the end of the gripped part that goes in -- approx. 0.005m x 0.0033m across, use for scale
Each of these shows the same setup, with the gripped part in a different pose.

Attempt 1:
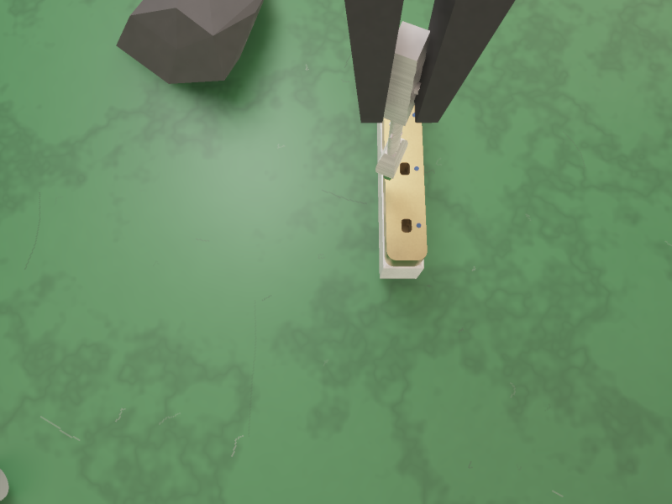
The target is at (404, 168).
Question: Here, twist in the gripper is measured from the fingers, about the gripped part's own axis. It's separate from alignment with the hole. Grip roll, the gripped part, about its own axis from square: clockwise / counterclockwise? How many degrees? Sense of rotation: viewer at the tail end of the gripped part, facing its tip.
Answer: clockwise, 23°
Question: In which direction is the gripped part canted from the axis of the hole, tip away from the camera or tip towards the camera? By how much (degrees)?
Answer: away, 6°
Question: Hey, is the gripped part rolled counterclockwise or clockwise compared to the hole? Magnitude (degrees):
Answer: clockwise, 24°
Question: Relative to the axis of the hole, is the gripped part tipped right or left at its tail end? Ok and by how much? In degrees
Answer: left, 1°
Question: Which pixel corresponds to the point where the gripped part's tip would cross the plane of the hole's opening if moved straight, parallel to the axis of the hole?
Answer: (386, 184)
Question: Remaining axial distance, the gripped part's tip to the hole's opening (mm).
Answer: 10.4 mm

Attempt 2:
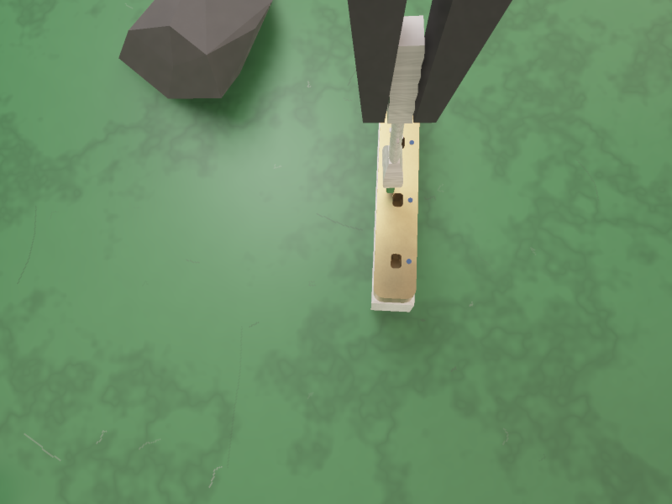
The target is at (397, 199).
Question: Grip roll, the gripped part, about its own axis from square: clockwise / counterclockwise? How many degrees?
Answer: 0°
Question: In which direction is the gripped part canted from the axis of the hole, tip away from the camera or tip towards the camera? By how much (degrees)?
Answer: 0°
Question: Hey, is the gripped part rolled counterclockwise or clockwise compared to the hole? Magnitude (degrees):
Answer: counterclockwise, 3°
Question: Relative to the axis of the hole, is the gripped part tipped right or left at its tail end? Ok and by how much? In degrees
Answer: 0°
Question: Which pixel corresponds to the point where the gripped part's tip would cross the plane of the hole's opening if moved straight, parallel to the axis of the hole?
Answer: (389, 190)
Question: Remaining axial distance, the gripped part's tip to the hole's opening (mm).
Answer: 3.6 mm

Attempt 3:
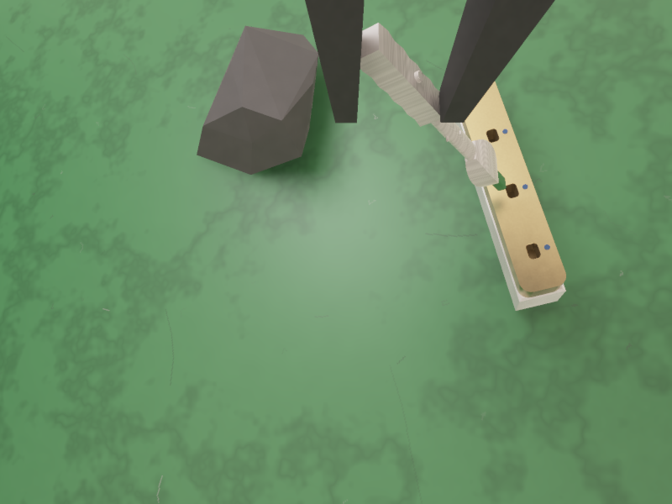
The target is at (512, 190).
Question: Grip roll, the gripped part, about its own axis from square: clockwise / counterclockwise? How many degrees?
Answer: clockwise, 1°
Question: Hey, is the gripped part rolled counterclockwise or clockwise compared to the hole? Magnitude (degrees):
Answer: clockwise, 12°
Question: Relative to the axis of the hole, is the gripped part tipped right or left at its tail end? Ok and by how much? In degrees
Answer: left, 21°
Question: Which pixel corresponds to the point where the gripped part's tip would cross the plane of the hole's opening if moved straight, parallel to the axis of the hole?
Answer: (500, 194)
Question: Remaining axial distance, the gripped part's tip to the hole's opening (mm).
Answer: 9.8 mm
